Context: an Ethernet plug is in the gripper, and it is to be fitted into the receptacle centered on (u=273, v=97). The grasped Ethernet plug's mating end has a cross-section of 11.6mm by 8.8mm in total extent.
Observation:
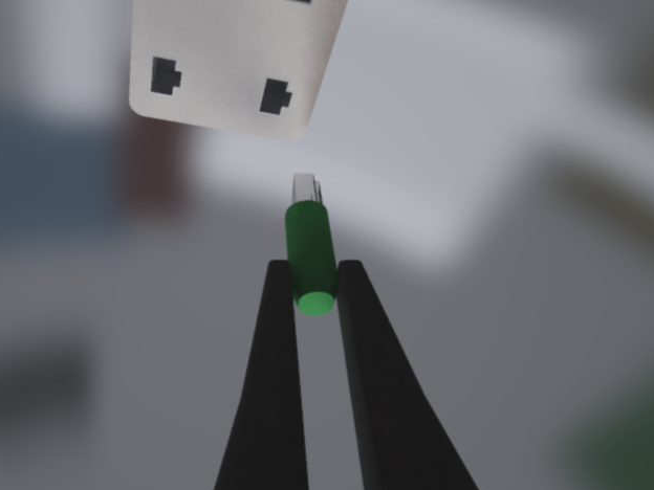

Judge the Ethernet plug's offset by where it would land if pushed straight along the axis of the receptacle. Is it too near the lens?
No
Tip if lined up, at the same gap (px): (275, 123)
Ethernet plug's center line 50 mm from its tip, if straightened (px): (317, 301)
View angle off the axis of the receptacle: 28 degrees

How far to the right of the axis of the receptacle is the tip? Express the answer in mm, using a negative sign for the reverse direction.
6
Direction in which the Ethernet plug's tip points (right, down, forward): [0.00, -0.71, 0.70]

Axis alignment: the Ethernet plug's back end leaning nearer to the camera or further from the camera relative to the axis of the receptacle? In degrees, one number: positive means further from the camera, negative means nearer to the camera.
1

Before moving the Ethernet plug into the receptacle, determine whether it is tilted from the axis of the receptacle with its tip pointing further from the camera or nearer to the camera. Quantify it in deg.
Nearer, 1 degree
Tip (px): (302, 186)

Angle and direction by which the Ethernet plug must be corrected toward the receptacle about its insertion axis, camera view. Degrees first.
12° clockwise
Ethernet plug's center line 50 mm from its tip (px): (316, 303)

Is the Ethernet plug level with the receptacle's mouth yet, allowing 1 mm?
No
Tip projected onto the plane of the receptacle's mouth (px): (298, 158)
